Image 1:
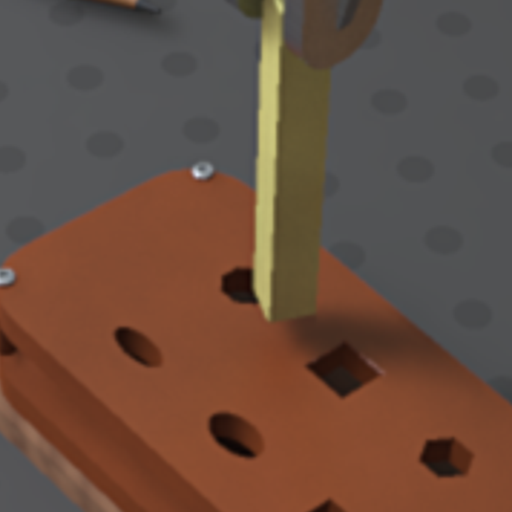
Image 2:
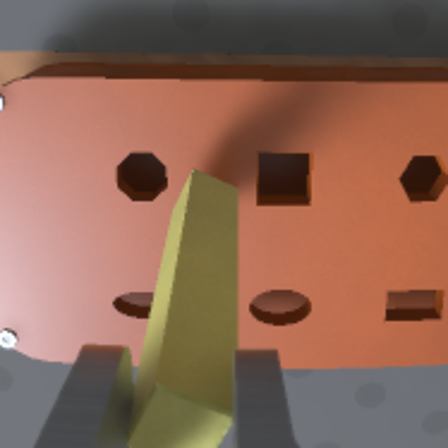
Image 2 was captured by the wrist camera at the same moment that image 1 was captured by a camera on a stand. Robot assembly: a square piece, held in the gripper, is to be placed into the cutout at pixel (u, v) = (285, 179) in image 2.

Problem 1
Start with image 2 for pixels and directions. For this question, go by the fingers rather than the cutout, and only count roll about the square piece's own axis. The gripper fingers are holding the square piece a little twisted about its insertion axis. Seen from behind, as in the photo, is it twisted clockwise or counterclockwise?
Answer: Clockwise
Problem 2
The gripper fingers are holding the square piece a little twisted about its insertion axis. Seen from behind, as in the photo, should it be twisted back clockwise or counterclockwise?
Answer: Counterclockwise
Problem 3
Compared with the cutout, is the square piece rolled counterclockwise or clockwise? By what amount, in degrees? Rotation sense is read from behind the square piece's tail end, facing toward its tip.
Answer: 24° clockwise
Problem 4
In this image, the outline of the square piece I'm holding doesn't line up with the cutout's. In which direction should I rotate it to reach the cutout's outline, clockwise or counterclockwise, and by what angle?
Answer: Counterclockwise, 24°.
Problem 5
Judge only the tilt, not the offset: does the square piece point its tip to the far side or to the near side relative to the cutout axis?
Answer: Near side
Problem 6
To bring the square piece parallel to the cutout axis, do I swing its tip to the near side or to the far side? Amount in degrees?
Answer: 4° to the far side
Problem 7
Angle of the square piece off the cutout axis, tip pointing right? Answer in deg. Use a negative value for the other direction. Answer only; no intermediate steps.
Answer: 1
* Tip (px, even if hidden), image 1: (284,302)
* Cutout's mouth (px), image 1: (344,369)
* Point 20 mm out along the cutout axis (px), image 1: (355,297)
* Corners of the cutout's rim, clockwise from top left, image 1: (305,365), (345,341), (382,373), (342,397)
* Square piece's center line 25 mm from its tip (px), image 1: (289,211)
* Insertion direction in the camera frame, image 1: [-0.10, 0.59, 0.80]
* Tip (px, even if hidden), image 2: (205,198)
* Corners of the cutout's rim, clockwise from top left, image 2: (258,152), (312,153), (310,205), (257,204)
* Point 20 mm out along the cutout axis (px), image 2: (292,207)
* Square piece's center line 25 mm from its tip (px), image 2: (199,249)
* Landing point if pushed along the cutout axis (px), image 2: (206,189)
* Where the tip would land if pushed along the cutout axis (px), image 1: (281,327)
